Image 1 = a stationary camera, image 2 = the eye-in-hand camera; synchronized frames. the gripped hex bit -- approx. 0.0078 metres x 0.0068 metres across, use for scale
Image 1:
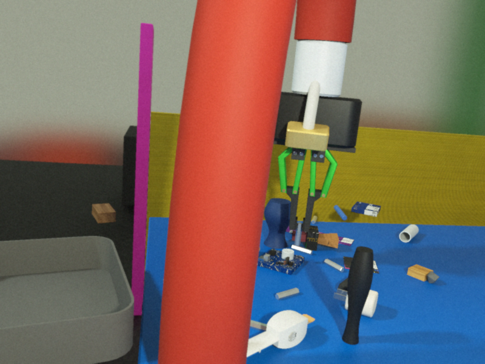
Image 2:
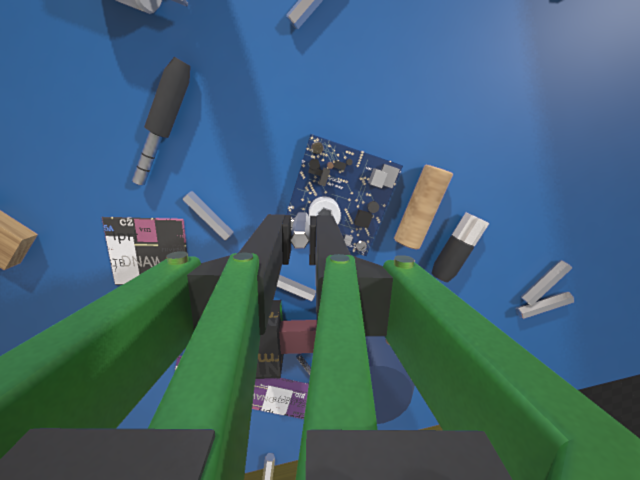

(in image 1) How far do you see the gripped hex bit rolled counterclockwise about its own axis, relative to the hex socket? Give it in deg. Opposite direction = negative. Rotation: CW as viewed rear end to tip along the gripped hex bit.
17
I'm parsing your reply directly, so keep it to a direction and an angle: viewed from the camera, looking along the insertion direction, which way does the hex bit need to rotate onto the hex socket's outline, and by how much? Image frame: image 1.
clockwise 17°
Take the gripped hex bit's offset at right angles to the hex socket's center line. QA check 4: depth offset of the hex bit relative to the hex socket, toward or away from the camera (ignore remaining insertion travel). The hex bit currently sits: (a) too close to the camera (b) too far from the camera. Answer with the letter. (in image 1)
a
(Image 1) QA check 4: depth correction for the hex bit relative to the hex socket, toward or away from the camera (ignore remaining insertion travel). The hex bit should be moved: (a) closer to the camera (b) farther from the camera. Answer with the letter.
b
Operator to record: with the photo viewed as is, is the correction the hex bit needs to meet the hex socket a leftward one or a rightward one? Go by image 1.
Leftward
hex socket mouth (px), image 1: x=288, y=250
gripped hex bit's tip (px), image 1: x=297, y=245
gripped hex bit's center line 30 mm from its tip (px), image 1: x=299, y=224
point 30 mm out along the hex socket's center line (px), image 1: x=290, y=230
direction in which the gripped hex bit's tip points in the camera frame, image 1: [-0.09, 0.97, 0.23]
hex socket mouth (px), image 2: x=324, y=216
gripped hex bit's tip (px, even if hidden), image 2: x=302, y=219
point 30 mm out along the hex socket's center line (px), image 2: x=327, y=233
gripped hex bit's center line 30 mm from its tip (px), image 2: x=299, y=238
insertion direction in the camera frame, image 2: [-0.01, -0.31, 0.95]
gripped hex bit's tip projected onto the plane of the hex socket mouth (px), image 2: x=303, y=214
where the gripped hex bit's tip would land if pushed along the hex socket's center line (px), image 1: x=296, y=252
